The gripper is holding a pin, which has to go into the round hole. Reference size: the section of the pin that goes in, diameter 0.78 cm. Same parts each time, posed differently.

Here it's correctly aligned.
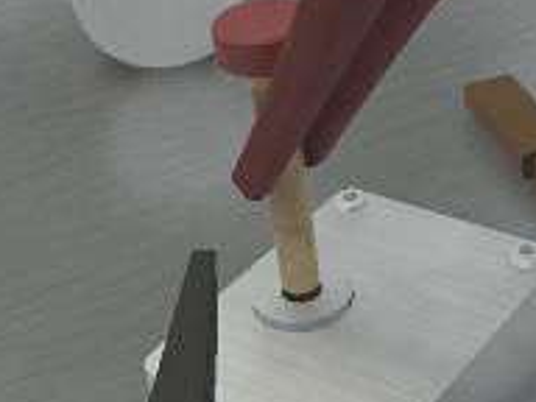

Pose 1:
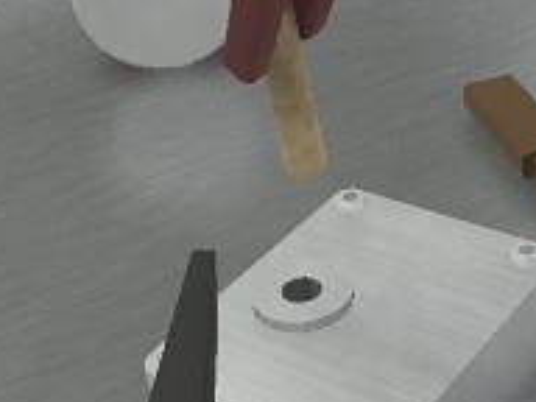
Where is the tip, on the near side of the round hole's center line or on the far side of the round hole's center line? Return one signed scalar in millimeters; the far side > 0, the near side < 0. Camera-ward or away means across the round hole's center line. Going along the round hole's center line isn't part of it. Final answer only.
+0.9
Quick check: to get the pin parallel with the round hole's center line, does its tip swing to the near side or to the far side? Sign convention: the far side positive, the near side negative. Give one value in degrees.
-4
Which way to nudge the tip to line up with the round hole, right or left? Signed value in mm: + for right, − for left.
-4.1
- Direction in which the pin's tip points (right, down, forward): [0.19, 0.80, 0.57]
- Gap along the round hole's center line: 27.9 mm

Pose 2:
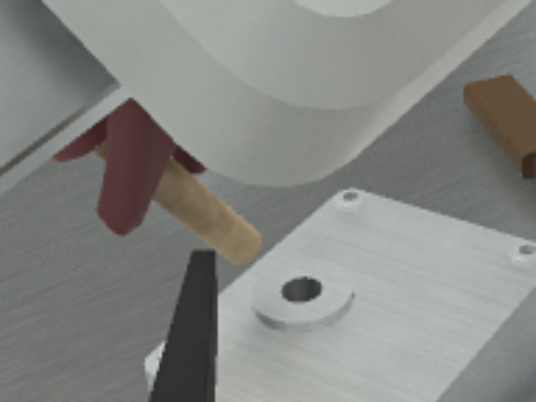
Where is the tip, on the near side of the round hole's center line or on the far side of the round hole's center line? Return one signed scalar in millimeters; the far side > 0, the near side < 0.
-1.4
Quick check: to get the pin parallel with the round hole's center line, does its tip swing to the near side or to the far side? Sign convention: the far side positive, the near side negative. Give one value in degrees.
-21
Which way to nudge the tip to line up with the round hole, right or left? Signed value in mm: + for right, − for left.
+9.8
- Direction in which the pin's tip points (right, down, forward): [0.49, 0.49, 0.73]
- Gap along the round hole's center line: 13.4 mm

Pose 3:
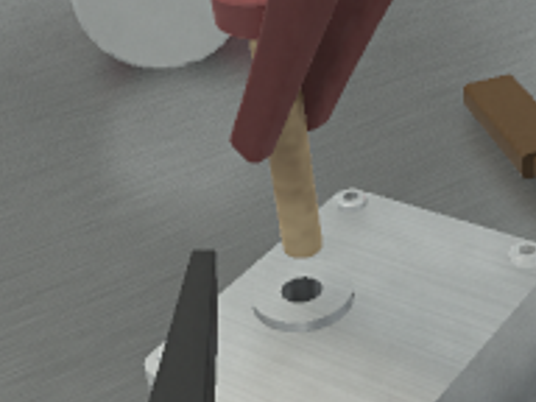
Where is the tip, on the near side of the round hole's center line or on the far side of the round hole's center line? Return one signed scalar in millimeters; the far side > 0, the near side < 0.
+0.2
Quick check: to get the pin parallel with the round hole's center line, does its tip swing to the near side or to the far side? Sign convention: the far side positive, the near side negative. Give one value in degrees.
-2
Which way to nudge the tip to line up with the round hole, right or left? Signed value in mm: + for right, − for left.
-1.5
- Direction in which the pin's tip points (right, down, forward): [0.12, 0.83, 0.55]
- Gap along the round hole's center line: 10.4 mm

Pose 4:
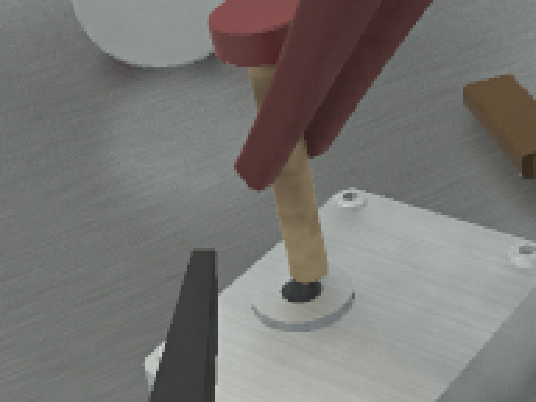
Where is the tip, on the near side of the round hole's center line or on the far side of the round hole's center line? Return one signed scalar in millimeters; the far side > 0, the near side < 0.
+3.2
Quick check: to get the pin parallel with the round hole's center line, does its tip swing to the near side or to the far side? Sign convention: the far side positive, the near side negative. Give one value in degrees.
+1
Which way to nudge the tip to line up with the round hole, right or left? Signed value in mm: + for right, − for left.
-2.0
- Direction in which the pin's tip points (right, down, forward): [0.16, 0.86, 0.49]
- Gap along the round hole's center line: 2.0 mm

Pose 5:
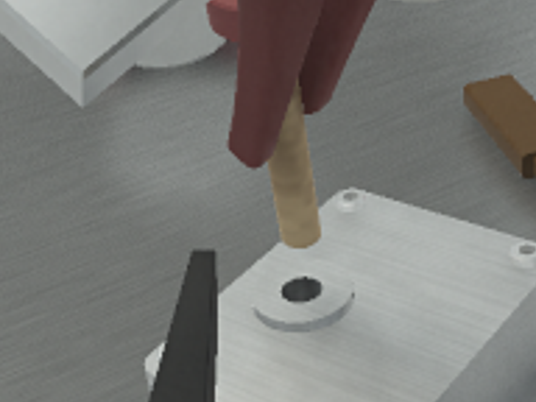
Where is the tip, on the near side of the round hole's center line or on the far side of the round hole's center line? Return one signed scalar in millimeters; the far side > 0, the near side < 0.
-1.8
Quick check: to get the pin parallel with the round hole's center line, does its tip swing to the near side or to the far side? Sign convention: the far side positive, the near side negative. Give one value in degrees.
-8
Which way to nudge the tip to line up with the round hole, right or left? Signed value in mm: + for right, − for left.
-1.4
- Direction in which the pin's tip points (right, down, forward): [0.12, 0.77, 0.63]
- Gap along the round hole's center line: 14.4 mm

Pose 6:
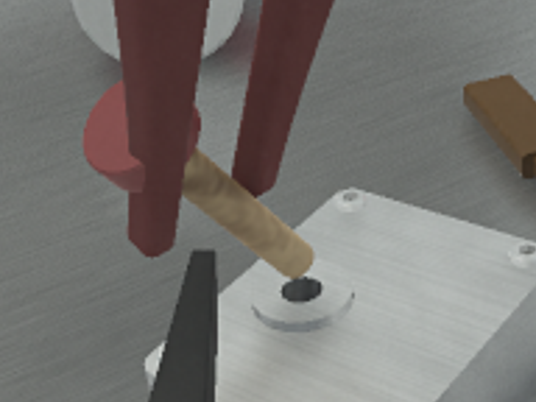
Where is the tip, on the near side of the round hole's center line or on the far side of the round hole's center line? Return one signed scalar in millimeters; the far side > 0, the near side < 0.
-1.6
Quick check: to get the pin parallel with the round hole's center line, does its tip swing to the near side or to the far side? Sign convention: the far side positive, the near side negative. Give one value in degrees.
-26
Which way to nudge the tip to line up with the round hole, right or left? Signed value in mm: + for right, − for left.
+0.3
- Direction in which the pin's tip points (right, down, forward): [0.46, 0.45, 0.77]
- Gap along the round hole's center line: 8.6 mm

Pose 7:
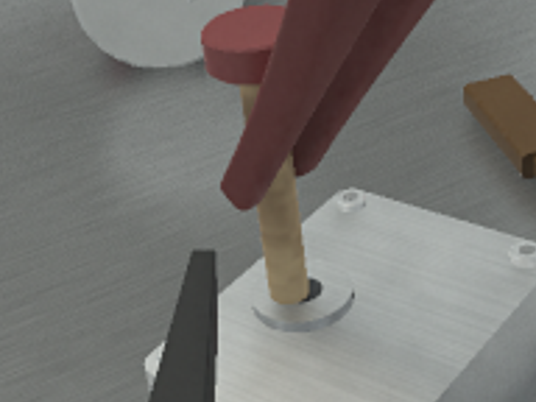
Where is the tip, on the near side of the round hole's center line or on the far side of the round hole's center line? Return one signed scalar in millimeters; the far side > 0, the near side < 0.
-2.6
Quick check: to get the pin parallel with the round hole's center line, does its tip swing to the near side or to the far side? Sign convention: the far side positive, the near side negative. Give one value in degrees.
+1
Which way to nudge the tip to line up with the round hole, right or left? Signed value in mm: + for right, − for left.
+2.5
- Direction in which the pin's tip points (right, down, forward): [0.11, 0.86, 0.50]
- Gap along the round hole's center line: 1.9 mm
